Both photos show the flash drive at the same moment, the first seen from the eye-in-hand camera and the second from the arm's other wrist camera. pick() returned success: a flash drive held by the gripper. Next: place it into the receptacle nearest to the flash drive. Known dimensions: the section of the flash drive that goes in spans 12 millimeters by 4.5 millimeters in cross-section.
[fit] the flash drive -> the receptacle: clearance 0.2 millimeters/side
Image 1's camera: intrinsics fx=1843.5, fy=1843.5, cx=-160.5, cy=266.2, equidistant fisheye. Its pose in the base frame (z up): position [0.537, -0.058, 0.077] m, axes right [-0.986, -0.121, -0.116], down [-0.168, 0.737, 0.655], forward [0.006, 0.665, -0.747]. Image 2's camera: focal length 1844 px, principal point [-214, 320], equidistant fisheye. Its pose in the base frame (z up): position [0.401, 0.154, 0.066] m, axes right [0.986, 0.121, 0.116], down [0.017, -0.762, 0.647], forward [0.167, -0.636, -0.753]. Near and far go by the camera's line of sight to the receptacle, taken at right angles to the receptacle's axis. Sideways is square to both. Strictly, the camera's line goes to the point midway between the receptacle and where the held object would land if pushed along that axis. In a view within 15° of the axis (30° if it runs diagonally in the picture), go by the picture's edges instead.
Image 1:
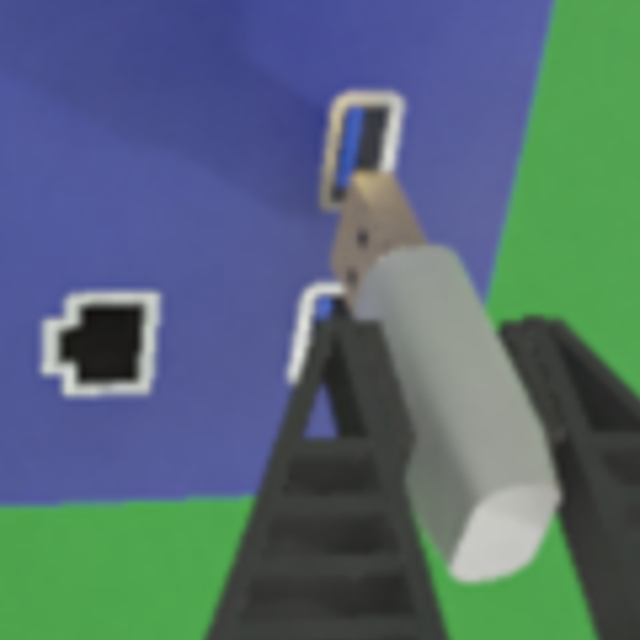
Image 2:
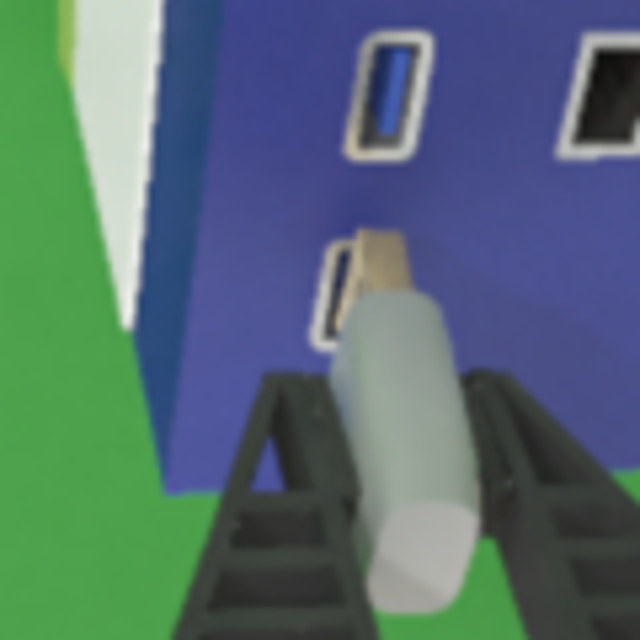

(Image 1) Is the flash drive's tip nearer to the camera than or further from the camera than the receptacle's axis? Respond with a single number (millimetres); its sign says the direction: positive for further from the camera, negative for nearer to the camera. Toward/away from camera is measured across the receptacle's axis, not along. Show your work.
Image 1: tip at [359, 216], receptacle at [360, 153]
Image 2: tip at [368, 279], receptacle at [351, 295]
Let g be the gap along the axis, d the offset away from image 1's camera, and s the offset to the right in image 1
s ≈ -2.1 mm
In image 1 it looks 5.9 mm out along the axis: 0.65 g + 0.76 d + 0.01 s = 5.9
In image 2 it looks -0.9 mm out along the axis: 0.68 g - 0.73 d - 0.01 s = -0.9
Solving: g = 3.7 mm, d = 4.7 mm
Answer: 4.7
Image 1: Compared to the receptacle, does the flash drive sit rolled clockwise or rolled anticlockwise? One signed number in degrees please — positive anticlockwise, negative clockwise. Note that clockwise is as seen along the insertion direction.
-3
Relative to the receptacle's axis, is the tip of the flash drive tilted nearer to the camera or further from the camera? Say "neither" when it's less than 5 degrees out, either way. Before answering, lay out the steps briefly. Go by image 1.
If it were straight, the flash drive would be seen about 42° from end-on
It's seen about 49° from end-on
Its tail end leans 49 - 42 = 7° further from the camera, so its tip points nearer to the camera
Answer: nearer
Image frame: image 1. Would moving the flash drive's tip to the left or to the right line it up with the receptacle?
right
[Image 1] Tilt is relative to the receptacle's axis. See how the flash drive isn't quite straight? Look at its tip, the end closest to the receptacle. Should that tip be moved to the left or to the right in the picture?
Right
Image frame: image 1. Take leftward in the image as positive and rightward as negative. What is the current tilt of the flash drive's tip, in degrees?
5°
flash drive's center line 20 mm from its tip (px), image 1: [428, 363]
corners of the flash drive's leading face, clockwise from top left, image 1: [350, 173], [392, 169], [368, 257], [327, 261]
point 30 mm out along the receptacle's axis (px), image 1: [431, 364]
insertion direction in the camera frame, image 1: [0.00, -0.66, 0.76]
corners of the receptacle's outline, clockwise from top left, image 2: [337, 249], [383, 247], [364, 339], [320, 340]
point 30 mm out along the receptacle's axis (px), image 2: [422, 505]
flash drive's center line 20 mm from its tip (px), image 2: [393, 406]
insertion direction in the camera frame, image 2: [0.00, -0.66, 0.76]
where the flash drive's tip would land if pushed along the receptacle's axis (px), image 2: [360, 256]
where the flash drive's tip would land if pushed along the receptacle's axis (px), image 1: [352, 194]
